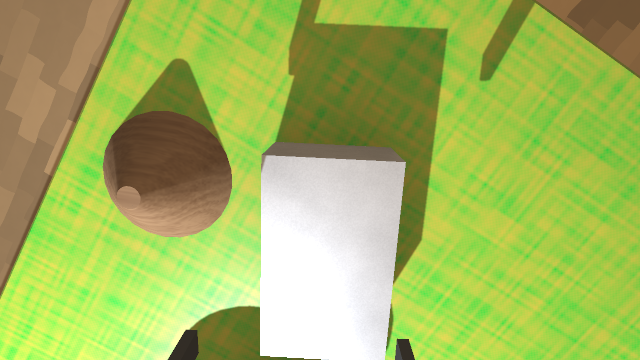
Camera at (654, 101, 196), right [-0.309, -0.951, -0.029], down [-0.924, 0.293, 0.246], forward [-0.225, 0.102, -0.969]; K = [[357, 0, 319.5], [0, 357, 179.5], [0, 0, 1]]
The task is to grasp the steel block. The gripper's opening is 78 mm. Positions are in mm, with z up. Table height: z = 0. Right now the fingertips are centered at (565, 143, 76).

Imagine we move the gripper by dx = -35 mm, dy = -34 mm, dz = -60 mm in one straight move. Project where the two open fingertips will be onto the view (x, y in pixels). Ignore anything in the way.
(314, 303) and (451, 309)

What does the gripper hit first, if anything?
The steel block
